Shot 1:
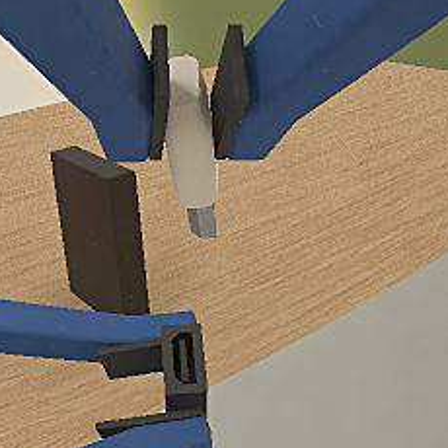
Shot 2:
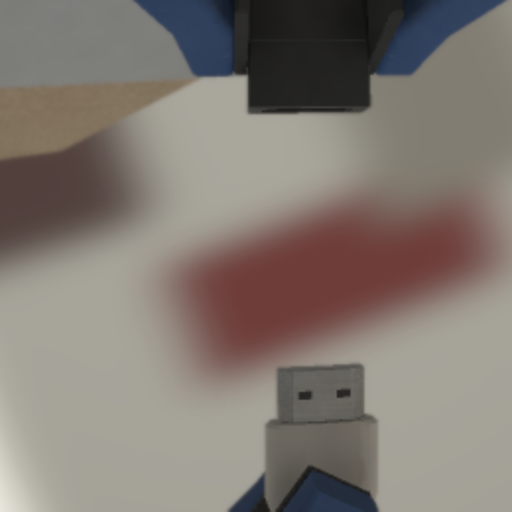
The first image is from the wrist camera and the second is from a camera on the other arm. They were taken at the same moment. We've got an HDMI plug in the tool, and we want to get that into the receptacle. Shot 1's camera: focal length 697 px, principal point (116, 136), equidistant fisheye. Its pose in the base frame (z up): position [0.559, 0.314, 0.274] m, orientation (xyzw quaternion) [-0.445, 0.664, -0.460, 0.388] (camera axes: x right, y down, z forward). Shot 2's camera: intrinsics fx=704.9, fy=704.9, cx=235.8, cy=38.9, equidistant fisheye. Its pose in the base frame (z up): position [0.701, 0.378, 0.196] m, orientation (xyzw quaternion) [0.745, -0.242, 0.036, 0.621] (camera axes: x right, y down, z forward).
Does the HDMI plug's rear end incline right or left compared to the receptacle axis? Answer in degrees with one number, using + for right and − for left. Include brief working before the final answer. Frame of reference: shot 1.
Tip at (203, 211)
20 mm back along its center line: (188, 123)
If it were straight, that would be at (202, 122)
The difference has a component of 13.8 px left
At about 6.15 px/mm, that's 13.8 / 6.15 = 2.2 mm
Its rear end leans asin(2.2 / 20) = 6° that way, so its tip points right
=> -6
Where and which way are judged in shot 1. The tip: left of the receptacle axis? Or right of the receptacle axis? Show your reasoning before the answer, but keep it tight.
Tip at (203, 211), receptacle at (183, 357)
Gap along the axis ≈ 41.8 mm
Pushed straight in, it lands at (202, 346)
Its miss has a component of 18.7 px right
Scale that way ≈ 4.51 px/mm
Offset = 18.7 / 4.51 = 4.1 mm
=> right
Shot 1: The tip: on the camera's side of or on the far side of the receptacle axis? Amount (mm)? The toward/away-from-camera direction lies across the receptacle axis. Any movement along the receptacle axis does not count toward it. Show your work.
Shot 1: tip at (203, 211), receptacle at (183, 357)
Shot 2: tip at (321, 367), receptacle at (307, 110)
Let g be the gap along the axis, d the offset away from shot 1's camera, and s the offset to the right in shot 1
s ≈ 4.2 mm
In shot 1 it looks 26.0 mm out along the axis: 0.57 g + 0.82 d - 0.02 s = 26.0
In shot 2 it looks 42.0 mm out along the axis: 0.99 g + 0.02 d + 0.11 s = 42.0
Solving: g = 41.9 mm, d = 2.7 mm
=> 2.7 mm to the far side
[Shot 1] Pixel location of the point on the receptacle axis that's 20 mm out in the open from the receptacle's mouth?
(182, 301)
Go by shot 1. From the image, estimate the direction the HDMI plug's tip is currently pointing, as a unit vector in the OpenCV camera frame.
[0.20, 0.79, 0.59]
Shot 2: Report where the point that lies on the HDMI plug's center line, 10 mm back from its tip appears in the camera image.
(321, 425)
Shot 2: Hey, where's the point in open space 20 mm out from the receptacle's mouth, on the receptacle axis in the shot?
(308, 238)
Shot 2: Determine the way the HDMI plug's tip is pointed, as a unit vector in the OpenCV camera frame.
[-0.01, -0.95, 0.32]
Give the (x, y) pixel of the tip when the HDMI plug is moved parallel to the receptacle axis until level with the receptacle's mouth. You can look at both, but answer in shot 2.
(320, 113)
